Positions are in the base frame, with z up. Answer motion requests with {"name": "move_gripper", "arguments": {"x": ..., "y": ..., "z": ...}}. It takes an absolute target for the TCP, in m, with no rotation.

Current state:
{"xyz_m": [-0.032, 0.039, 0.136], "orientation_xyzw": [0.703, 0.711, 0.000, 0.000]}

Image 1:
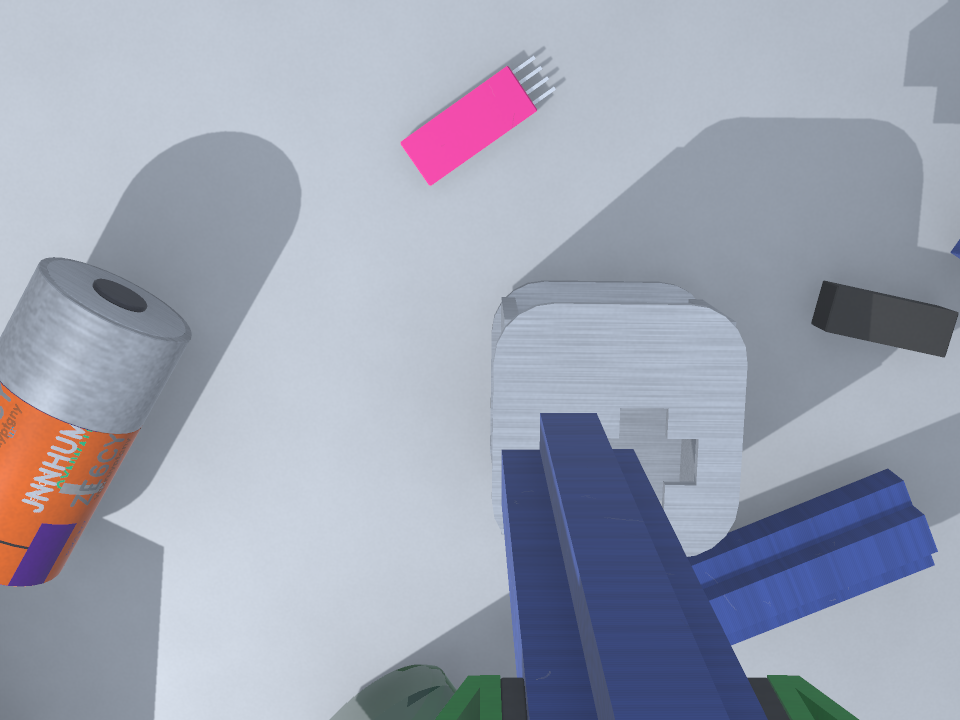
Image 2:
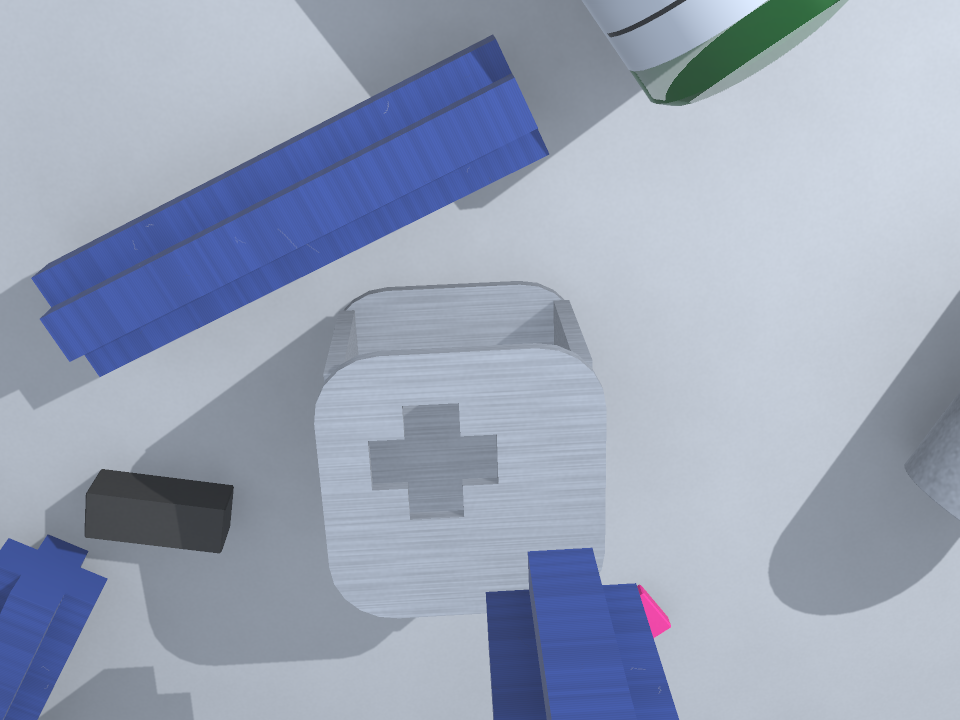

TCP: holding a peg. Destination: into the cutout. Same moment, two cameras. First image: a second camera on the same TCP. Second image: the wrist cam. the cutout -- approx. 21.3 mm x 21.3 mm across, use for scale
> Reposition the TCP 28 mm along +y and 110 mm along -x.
{"name": "move_gripper", "arguments": {"x": -0.142, "y": 0.067, "z": 0.136}}
